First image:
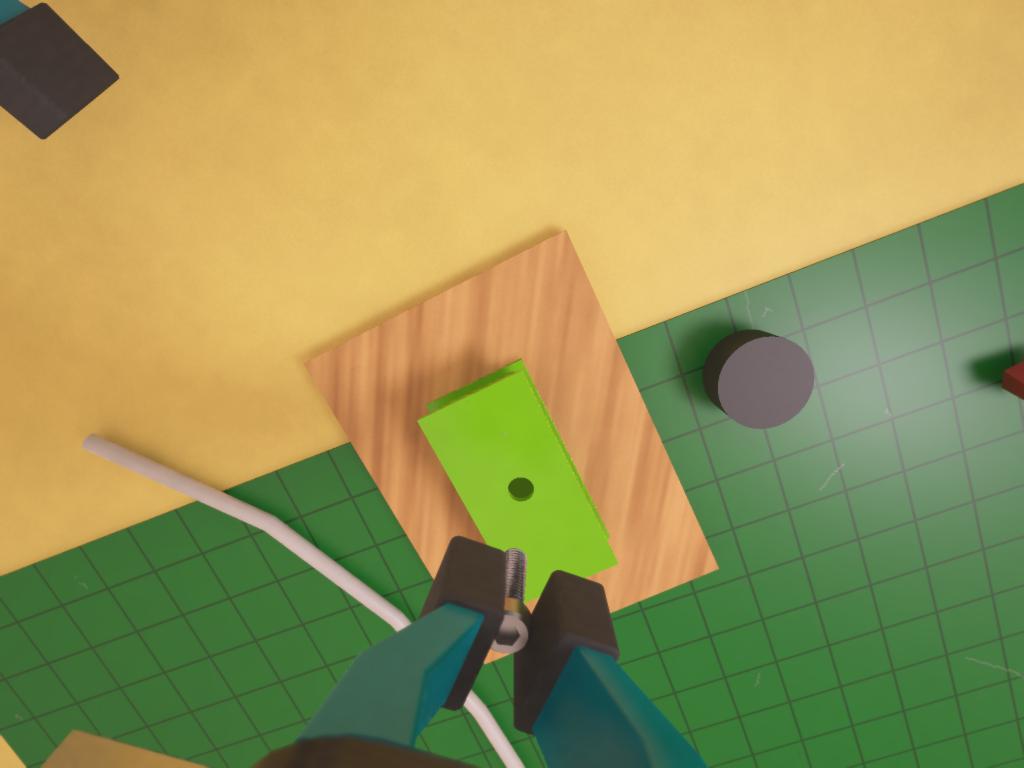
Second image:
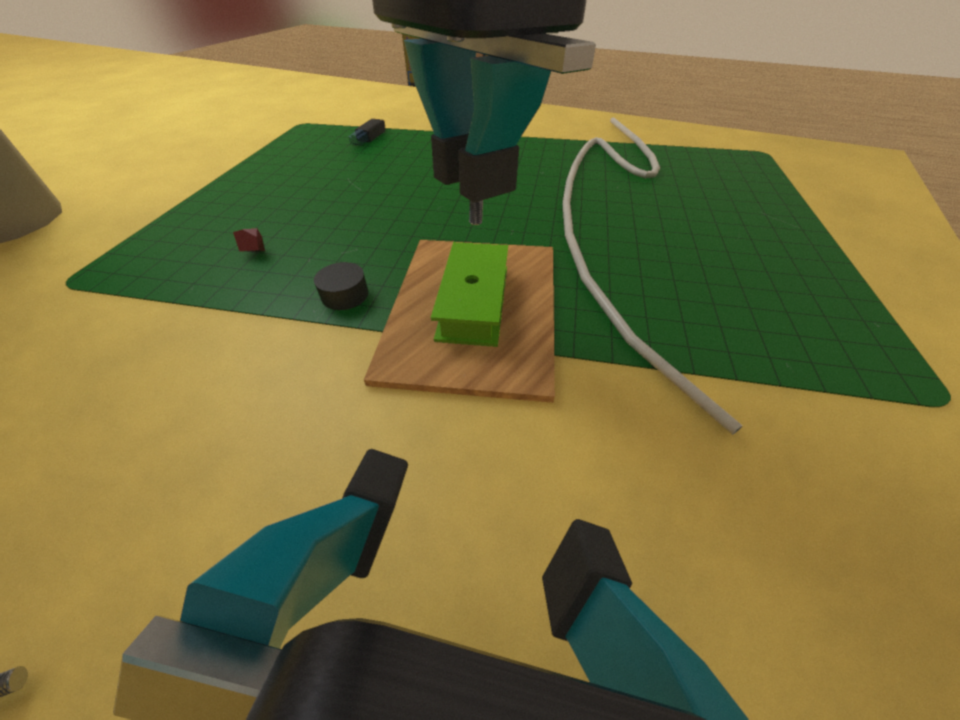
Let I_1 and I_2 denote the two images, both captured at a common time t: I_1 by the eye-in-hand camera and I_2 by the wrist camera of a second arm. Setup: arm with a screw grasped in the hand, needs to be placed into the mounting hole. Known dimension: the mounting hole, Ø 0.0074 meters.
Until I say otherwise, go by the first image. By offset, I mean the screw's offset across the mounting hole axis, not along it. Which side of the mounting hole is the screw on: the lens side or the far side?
the far side
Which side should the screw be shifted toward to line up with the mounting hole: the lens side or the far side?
the lens side
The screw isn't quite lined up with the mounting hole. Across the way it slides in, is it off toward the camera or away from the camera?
away
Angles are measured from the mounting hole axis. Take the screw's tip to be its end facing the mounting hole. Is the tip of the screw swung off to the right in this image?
Yes.
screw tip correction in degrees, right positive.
-3.3
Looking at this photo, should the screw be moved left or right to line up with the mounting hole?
It should be moved right.
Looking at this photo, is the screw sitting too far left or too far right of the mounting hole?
It's sitting too far left.
